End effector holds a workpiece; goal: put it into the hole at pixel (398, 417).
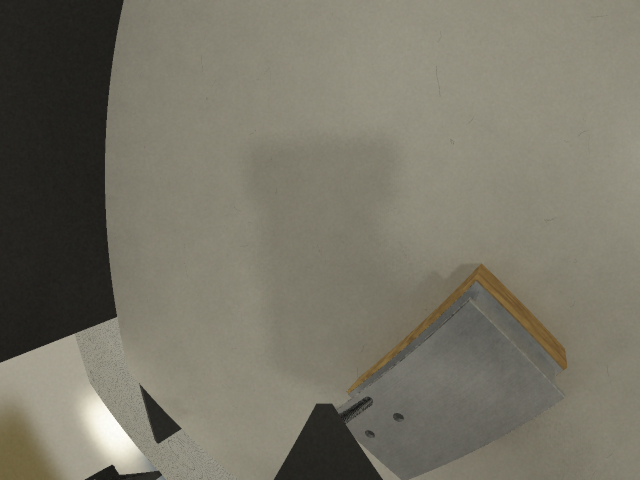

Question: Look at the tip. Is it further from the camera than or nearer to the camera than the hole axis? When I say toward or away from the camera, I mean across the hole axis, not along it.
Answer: Nearer

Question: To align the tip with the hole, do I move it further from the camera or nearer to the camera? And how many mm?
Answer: 18.0 mm further

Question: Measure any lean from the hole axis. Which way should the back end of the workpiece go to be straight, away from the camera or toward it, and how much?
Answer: Away from the camera, 17 degrees.

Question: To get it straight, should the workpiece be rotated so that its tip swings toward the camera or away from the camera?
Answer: Toward the camera

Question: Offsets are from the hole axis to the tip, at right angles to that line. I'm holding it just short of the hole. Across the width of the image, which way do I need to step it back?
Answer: To the right.

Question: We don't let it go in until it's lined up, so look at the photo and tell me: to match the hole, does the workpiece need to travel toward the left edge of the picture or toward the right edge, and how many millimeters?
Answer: Toward the right edge, 13.5 mm

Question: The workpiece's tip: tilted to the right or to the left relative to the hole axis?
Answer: Right

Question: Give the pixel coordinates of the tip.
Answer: [368, 401]

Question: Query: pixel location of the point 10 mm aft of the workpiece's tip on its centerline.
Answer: [355, 410]

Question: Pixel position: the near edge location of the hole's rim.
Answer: [400, 414]

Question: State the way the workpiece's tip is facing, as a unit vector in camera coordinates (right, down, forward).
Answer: [0.56, 0.11, 0.82]

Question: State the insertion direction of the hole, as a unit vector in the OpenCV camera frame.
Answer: [0.55, -0.22, 0.81]

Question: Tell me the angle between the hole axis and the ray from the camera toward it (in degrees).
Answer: 47

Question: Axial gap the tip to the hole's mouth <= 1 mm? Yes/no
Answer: No

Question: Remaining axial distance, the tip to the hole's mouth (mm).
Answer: 17.9 mm

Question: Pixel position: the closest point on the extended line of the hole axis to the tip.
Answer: [380, 445]

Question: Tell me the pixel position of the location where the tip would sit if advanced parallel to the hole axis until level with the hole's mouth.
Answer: [388, 374]

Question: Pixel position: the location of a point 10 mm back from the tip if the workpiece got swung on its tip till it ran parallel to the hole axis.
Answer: [355, 418]

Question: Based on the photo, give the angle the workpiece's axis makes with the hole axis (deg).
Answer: 19
